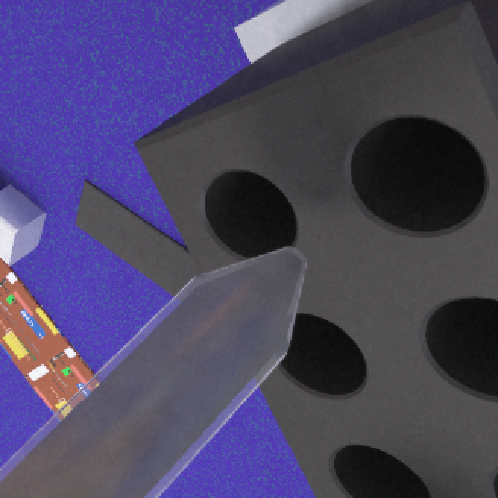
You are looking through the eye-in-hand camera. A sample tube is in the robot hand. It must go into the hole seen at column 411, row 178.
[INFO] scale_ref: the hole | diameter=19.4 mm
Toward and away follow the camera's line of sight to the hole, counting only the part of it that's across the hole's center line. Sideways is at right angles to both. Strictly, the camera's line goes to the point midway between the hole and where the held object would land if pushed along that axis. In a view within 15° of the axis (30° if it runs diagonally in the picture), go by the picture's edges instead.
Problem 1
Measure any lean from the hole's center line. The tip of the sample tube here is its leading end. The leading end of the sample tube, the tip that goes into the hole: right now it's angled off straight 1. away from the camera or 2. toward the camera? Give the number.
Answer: 2
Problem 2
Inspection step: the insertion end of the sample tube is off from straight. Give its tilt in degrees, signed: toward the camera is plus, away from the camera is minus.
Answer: 7°
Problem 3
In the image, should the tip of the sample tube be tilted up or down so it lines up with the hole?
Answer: down
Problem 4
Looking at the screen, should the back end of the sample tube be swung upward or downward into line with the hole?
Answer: upward
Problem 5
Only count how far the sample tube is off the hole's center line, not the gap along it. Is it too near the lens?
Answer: No
